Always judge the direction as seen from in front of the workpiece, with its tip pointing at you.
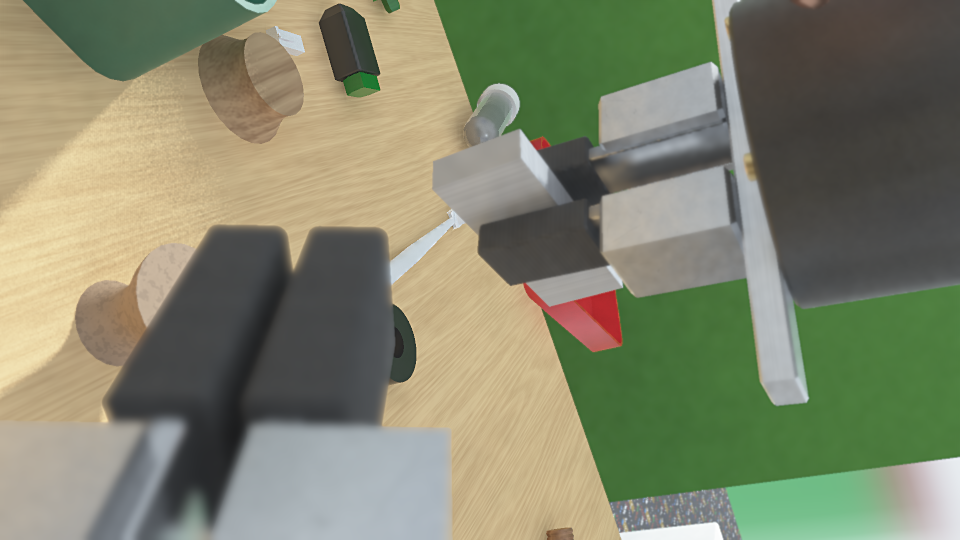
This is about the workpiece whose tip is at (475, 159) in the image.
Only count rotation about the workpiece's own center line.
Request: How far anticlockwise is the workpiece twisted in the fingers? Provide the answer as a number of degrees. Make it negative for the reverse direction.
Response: 4
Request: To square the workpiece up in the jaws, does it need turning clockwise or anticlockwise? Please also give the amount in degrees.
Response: 4° clockwise
